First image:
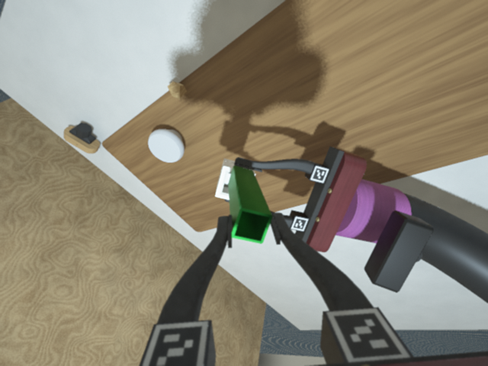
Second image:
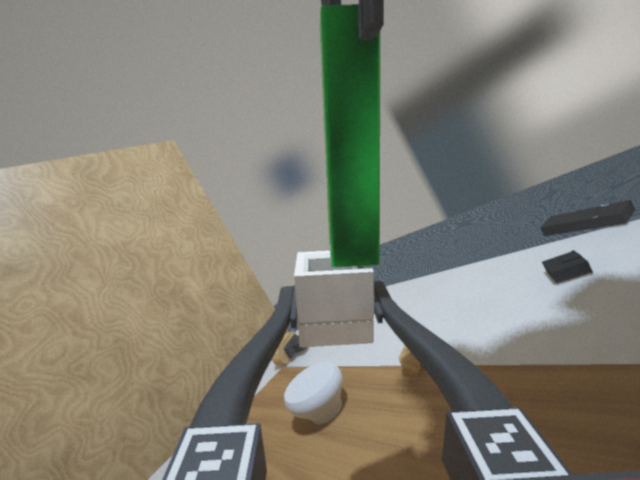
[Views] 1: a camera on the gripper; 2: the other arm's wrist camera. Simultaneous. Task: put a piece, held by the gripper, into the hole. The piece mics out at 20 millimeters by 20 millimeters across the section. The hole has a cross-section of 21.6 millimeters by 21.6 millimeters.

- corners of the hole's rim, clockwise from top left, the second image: (307, 255), (352, 252), (359, 267), (307, 270)
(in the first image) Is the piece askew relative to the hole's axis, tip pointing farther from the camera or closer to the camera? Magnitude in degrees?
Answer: closer, 1 deg
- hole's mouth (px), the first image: (235, 185)
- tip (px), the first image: (240, 177)
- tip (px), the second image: (353, 258)
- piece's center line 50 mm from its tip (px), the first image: (245, 198)
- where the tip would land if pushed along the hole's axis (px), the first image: (240, 177)
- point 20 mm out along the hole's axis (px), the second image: (329, 217)
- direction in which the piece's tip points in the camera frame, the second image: [0.05, 0.96, 0.28]
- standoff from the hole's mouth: 2 mm
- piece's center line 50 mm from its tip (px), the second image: (350, 139)
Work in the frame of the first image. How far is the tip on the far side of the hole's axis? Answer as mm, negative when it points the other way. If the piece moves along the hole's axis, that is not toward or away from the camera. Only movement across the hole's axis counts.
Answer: -8
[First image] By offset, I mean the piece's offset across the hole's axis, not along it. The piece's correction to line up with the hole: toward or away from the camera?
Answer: Away
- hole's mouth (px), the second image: (331, 261)
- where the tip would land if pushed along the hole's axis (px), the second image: (353, 261)
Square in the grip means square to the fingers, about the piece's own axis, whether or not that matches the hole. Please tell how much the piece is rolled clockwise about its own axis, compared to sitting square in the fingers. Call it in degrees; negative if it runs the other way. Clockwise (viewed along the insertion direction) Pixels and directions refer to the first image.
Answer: 20
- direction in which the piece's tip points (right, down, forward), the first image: [-0.08, -0.33, 0.94]
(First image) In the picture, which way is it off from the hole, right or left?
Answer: right
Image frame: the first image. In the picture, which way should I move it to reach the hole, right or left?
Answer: left
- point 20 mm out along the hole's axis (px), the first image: (235, 193)
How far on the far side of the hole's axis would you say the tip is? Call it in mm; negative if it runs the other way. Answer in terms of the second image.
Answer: -2
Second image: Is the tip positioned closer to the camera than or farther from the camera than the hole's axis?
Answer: closer
